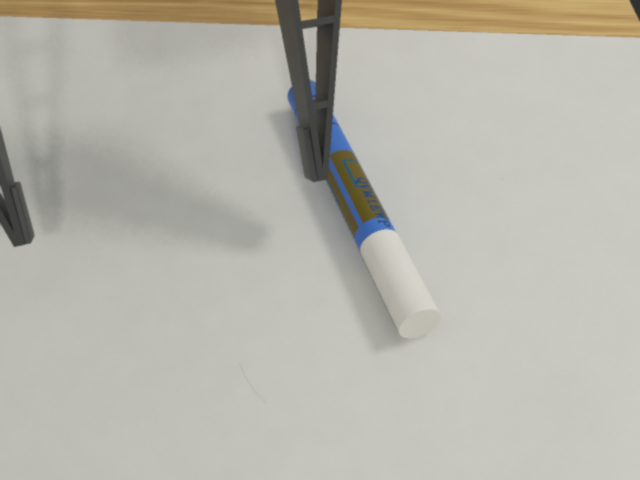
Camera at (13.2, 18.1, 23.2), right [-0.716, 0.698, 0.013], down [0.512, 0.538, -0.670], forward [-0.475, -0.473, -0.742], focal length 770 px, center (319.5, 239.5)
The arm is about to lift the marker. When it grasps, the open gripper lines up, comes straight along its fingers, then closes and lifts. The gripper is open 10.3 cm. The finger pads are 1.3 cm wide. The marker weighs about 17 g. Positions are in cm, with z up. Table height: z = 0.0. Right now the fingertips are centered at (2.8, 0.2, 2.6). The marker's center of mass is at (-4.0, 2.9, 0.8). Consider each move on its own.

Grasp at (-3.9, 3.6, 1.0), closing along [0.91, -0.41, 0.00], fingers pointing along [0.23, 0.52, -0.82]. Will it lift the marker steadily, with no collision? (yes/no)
yes

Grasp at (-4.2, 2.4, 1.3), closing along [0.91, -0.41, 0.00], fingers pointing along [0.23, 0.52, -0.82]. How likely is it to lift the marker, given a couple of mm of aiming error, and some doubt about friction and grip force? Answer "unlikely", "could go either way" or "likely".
could go either way

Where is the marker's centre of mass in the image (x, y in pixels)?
(353, 193)

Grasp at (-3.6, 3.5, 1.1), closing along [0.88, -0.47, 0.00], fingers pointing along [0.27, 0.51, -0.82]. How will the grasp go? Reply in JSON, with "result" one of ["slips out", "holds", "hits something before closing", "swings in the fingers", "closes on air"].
{"result": "holds"}

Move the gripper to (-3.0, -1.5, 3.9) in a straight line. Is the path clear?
Yes

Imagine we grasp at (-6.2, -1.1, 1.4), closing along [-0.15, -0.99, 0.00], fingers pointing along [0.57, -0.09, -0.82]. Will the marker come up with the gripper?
No

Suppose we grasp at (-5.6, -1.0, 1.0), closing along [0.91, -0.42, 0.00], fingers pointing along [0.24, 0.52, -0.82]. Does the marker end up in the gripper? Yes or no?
Yes

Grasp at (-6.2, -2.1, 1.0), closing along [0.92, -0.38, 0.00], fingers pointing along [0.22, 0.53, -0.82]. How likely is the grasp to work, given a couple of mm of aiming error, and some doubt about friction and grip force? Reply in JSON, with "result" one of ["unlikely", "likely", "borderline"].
{"result": "likely"}

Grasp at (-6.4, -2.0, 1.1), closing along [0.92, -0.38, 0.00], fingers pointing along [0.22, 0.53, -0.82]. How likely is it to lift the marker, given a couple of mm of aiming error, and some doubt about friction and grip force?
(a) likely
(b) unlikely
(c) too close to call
a

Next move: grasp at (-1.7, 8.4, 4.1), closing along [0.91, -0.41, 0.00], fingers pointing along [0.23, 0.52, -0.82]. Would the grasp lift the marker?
No.

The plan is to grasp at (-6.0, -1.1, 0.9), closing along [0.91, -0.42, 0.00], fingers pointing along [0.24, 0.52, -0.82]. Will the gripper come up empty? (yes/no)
no
